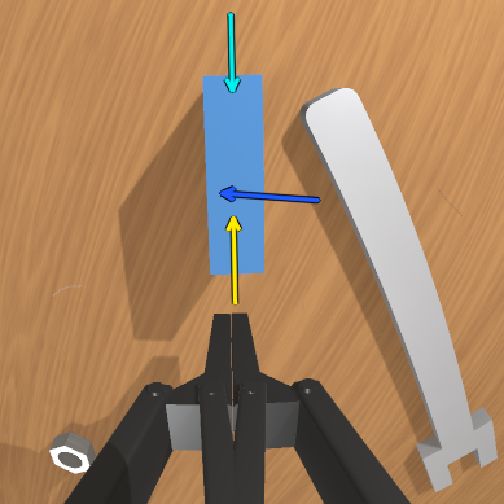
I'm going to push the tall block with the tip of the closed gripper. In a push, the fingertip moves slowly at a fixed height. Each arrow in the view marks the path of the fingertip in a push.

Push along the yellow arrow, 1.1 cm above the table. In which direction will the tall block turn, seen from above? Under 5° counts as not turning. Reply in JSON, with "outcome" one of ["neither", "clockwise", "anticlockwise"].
{"outcome": "neither"}

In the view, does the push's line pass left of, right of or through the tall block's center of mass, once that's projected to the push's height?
Through it

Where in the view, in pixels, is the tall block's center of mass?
[233, 162]

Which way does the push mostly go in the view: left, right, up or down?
up

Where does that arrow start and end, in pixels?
From [235, 303] to [233, 218]
